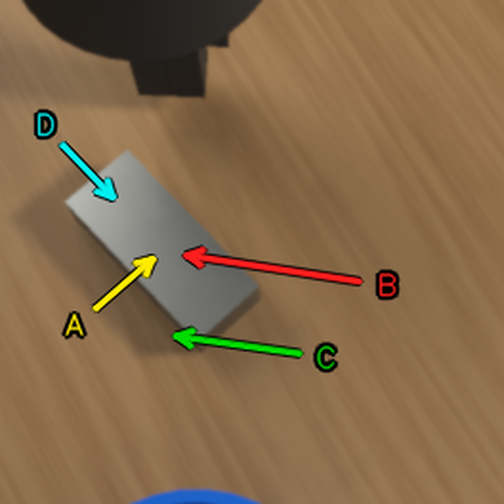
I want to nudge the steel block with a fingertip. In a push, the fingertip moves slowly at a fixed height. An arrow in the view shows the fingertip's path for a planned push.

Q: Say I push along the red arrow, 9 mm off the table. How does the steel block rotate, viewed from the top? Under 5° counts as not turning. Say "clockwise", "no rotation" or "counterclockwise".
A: clockwise
